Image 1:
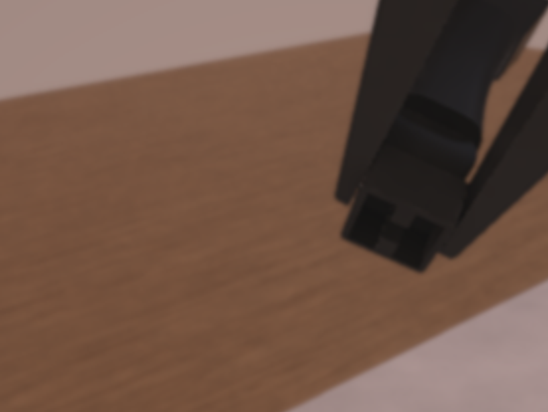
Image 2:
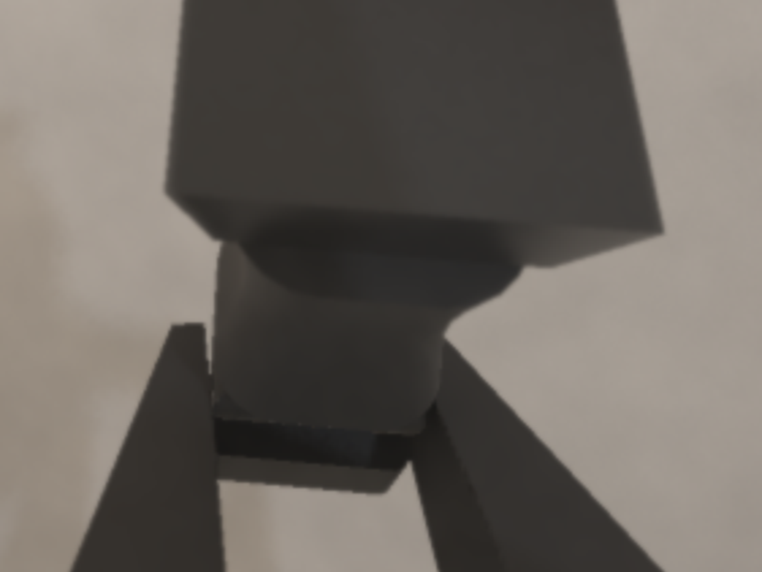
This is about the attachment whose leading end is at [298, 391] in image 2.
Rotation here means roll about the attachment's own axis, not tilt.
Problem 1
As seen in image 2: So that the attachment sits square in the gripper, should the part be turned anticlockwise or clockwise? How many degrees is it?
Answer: Anticlockwise, 5 degrees
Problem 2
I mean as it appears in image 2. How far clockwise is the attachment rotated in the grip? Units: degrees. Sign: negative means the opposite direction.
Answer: 5
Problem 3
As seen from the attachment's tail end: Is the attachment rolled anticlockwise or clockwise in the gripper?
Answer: Clockwise
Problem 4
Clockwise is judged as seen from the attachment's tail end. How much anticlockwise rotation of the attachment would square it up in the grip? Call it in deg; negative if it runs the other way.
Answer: 5
